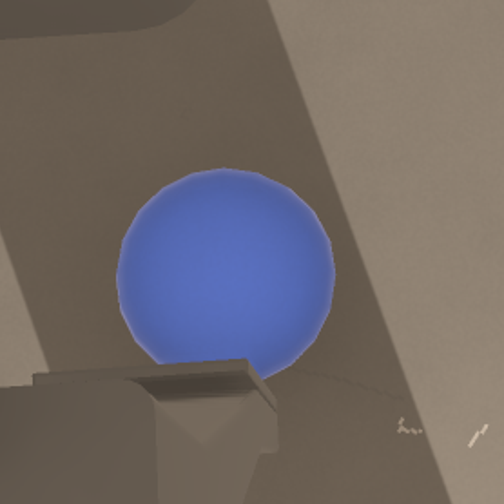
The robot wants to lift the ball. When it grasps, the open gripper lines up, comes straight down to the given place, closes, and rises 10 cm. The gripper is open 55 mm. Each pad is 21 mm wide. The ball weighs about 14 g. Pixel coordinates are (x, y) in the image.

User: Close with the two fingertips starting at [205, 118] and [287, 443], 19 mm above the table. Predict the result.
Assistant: It's held firmly, and lifts cleanly.
